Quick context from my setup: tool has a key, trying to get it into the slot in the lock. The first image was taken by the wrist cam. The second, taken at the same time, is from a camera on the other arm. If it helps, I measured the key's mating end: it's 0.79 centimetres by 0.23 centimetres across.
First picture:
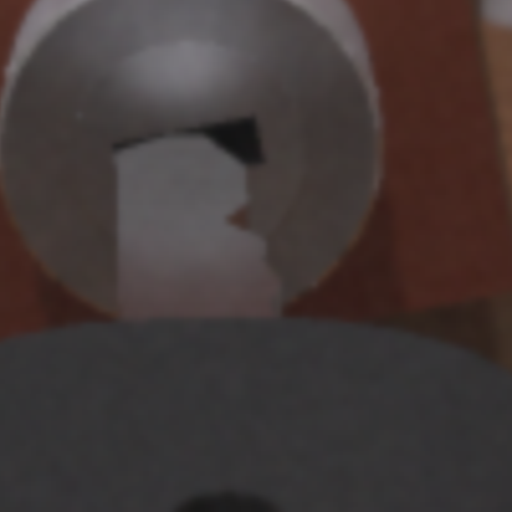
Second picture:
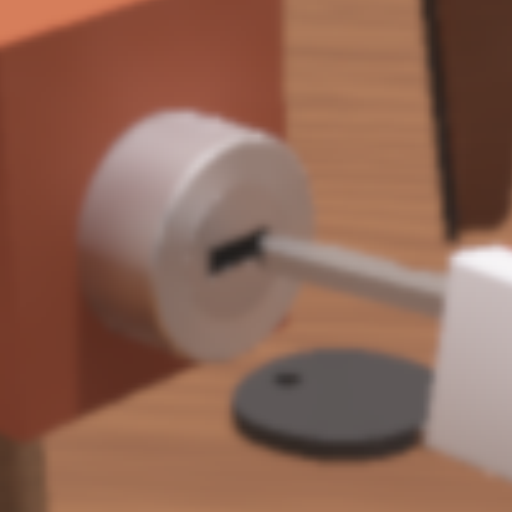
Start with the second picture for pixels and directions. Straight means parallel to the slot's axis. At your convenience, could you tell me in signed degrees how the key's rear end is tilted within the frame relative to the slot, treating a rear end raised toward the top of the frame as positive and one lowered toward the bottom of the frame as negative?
+3.4°
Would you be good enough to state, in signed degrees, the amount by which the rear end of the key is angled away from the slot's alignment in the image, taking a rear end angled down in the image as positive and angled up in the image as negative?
-3.4°
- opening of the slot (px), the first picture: (188, 153)
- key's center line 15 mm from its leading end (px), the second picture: (388, 281)
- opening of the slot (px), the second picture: (237, 251)
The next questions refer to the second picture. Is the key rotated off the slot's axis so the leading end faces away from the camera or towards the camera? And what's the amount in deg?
towards, 1.5°
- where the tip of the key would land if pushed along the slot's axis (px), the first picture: (185, 133)
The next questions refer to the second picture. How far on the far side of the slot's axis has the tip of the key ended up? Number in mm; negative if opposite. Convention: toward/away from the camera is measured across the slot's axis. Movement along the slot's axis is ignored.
-0.6
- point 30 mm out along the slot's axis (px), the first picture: (182, 354)
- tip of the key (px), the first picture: (184, 155)
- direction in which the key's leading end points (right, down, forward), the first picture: [-0.04, -0.27, 0.96]
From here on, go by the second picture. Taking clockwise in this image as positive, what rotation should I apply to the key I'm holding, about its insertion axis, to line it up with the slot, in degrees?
-11.9°
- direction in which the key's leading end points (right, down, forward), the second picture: [-0.78, -0.25, 0.57]
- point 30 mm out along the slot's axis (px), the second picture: (471, 333)
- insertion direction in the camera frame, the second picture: [-0.75, -0.30, 0.59]
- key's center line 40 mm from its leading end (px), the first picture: (212, 414)
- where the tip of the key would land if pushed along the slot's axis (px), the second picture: (237, 239)
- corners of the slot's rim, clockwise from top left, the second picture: (205, 249), (267, 224), (268, 253), (207, 279)
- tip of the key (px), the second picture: (267, 249)
